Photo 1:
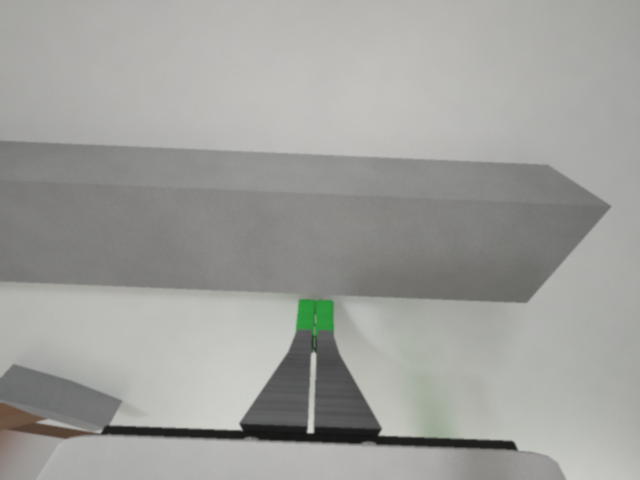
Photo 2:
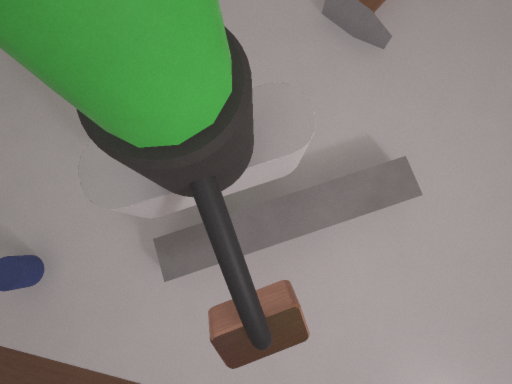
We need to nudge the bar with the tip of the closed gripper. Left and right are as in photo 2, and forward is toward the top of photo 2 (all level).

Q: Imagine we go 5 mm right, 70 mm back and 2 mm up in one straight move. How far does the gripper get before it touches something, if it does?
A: About 28 mm
